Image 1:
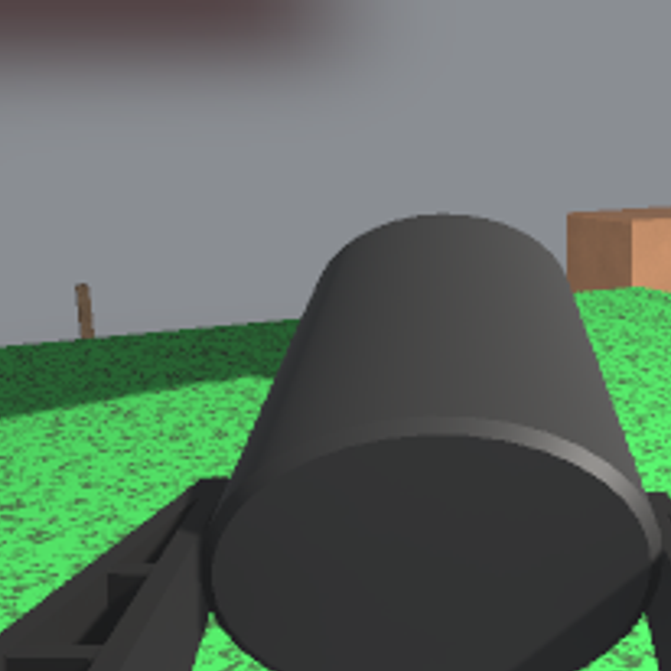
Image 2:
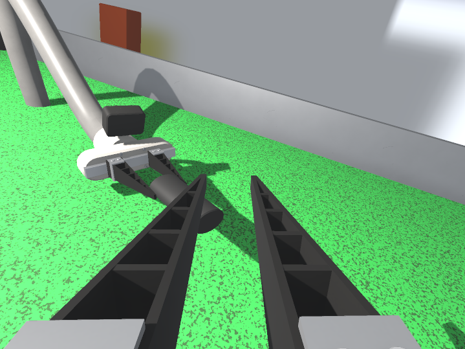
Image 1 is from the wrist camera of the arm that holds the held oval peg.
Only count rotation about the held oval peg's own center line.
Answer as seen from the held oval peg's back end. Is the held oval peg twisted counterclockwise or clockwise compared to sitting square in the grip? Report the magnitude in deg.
counterclockwise, 4°

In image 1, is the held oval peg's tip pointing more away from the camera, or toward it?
away

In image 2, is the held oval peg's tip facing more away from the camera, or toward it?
toward
